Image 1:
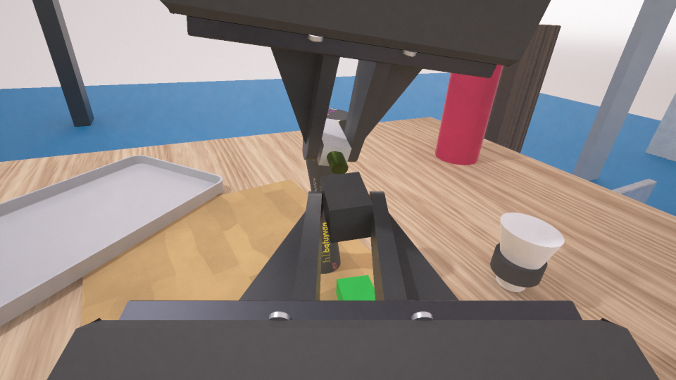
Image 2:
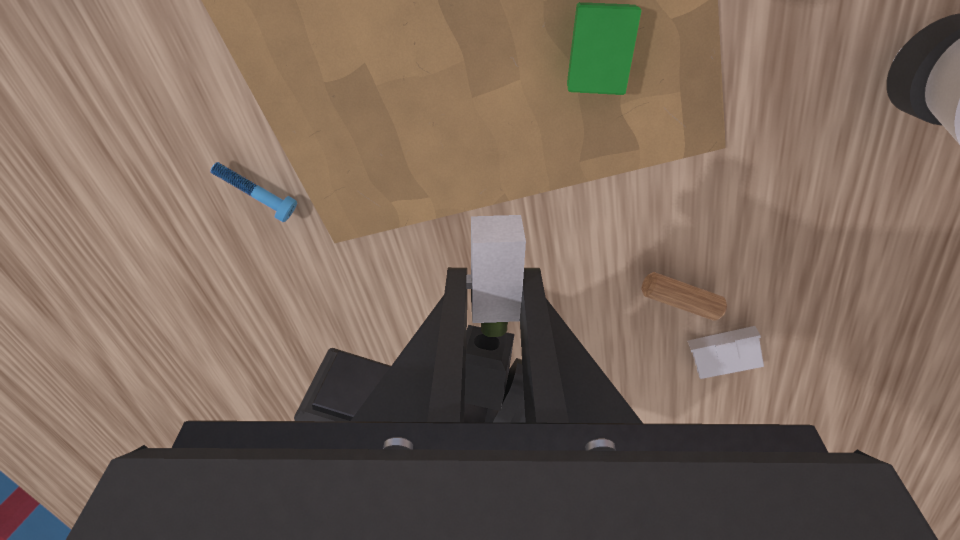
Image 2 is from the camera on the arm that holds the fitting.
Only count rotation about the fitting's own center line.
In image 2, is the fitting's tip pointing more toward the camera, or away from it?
Away
